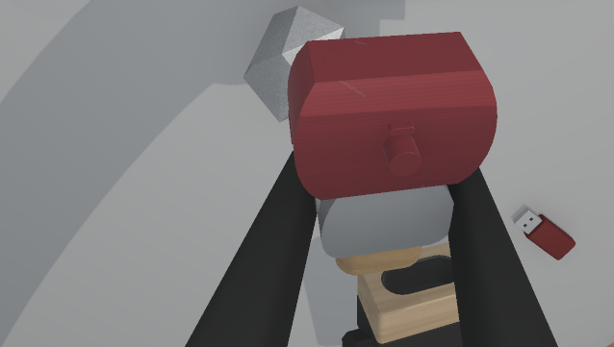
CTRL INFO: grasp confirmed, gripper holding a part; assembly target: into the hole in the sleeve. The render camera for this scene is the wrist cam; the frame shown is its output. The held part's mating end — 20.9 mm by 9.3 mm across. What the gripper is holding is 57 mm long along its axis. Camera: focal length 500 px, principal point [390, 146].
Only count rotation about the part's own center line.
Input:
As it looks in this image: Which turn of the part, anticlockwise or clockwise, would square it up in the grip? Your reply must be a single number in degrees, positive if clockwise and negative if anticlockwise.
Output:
+14
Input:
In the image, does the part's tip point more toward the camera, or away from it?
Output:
Away
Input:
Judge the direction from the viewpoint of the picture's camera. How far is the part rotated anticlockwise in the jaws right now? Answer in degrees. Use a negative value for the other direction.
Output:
+14
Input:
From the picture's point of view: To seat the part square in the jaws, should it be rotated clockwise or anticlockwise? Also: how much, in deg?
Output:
Clockwise, 14 degrees
